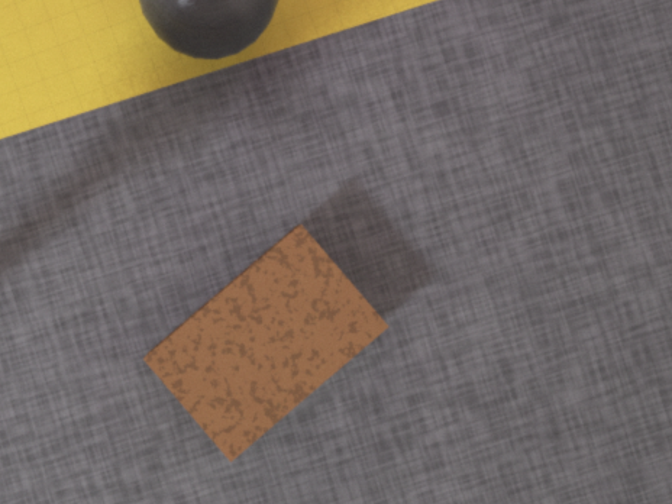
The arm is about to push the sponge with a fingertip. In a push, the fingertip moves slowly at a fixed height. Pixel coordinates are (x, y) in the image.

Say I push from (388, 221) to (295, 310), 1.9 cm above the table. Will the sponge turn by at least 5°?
No.
